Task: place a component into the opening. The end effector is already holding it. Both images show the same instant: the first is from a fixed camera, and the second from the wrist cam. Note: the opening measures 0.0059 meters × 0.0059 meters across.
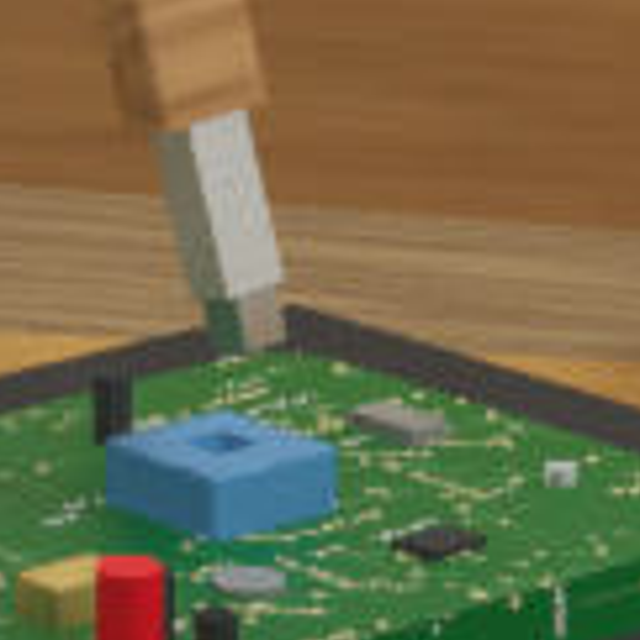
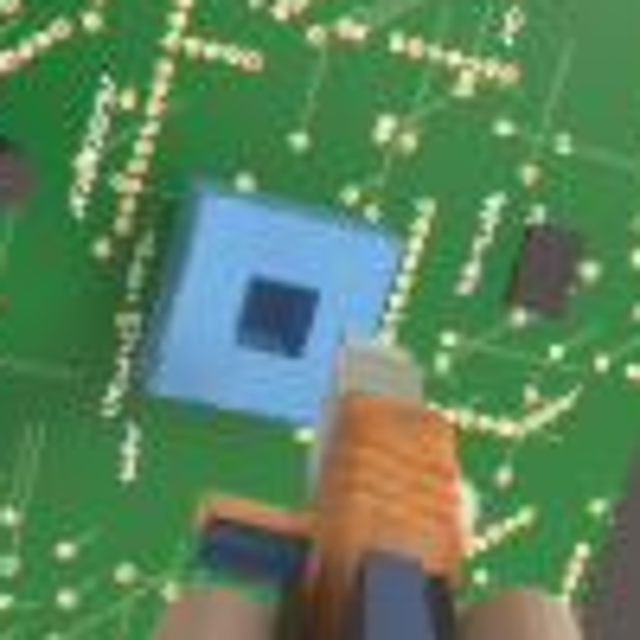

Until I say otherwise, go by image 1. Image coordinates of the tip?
(250, 346)

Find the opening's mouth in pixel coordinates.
(219, 442)

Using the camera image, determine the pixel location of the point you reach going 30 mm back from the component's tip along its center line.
(184, 65)

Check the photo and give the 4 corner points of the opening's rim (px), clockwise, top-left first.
(178, 441), (221, 430), (261, 443), (218, 454)

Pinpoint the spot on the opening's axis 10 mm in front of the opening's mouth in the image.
(219, 351)

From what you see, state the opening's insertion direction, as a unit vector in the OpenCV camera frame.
[0.05, 0.98, 0.21]

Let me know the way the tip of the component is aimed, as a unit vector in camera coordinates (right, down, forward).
[0.24, 0.97, 0.05]

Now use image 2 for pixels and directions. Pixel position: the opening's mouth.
(276, 317)

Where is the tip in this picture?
(366, 374)

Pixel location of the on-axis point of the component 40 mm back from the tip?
(366, 621)

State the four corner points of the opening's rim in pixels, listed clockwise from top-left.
(251, 274), (322, 290), (301, 360), (230, 345)

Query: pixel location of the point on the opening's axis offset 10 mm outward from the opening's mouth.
(303, 355)

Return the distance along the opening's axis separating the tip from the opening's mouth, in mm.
11.6 mm

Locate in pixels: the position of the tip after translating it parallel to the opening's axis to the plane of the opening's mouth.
(330, 329)

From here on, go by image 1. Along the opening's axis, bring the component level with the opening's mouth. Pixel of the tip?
(250, 453)

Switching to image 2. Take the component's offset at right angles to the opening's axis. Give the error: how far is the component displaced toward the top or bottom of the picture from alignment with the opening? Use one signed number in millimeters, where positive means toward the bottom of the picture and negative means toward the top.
+1.3 mm

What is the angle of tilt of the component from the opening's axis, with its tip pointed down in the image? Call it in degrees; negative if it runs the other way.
-1
